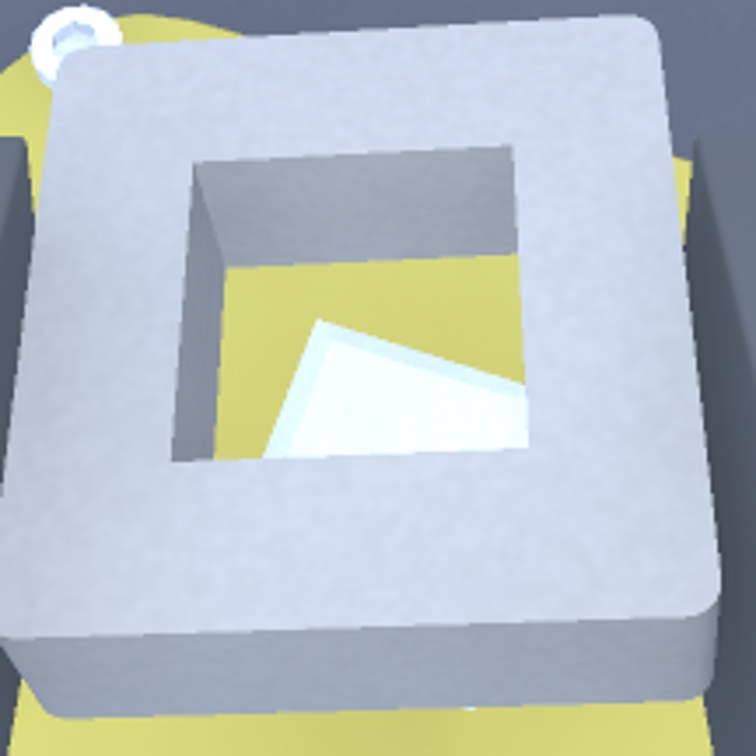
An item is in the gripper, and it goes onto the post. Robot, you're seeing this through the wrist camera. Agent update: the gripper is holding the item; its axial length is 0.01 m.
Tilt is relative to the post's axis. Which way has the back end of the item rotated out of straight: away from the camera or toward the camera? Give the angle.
Away from the camera, 5°
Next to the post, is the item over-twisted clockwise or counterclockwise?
counterclockwise
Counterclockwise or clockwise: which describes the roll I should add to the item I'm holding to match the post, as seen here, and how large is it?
Clockwise, 20°.
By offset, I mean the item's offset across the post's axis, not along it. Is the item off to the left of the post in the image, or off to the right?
It's off to the left.
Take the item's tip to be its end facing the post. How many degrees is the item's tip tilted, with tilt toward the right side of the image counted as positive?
3°
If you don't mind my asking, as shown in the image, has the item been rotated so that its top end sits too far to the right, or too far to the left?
Its top end sits 3° too far to the left.
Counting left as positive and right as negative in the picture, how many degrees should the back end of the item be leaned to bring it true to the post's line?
-3°
